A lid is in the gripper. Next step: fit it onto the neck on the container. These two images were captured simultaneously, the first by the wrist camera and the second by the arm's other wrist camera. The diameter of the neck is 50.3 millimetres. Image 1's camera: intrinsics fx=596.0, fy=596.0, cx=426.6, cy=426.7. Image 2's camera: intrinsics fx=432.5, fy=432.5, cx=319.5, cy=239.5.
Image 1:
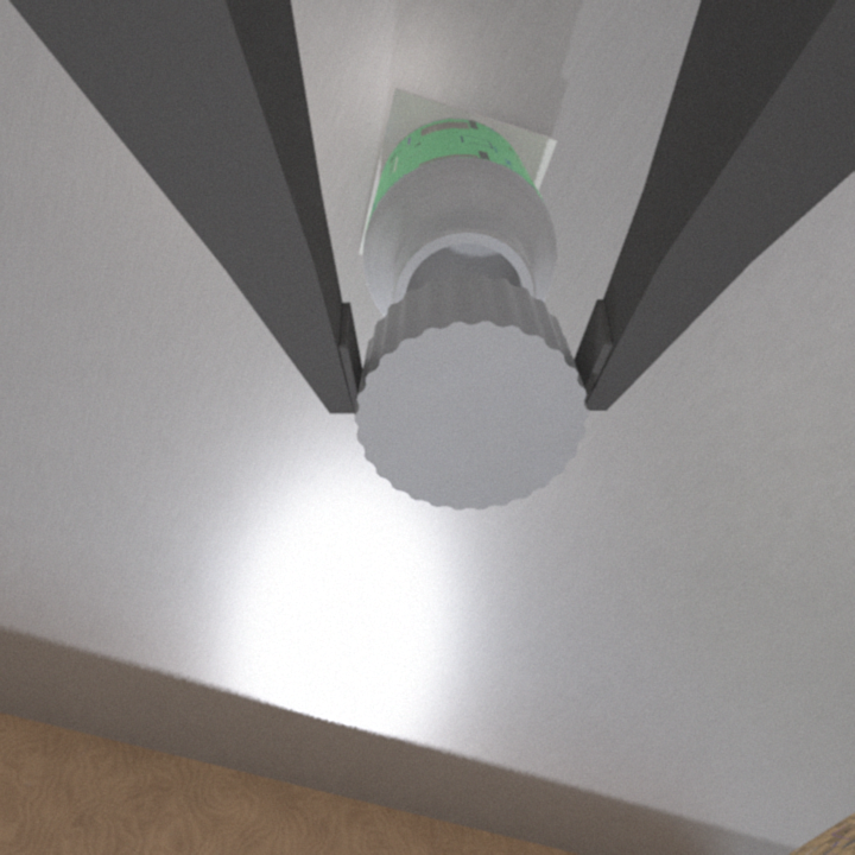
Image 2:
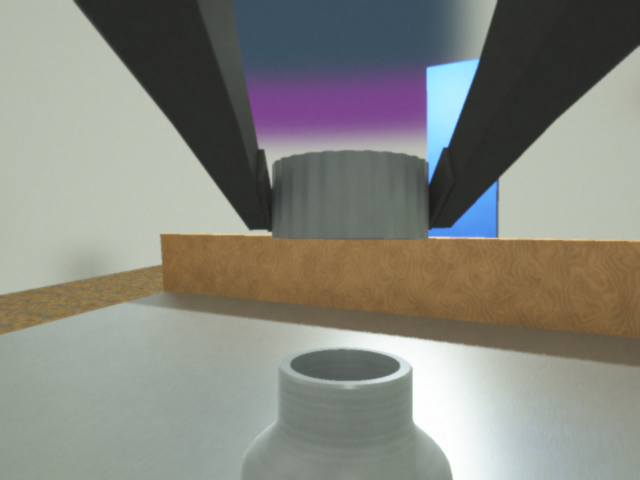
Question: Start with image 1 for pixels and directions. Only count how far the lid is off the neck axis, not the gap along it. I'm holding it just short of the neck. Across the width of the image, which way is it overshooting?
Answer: To the left.
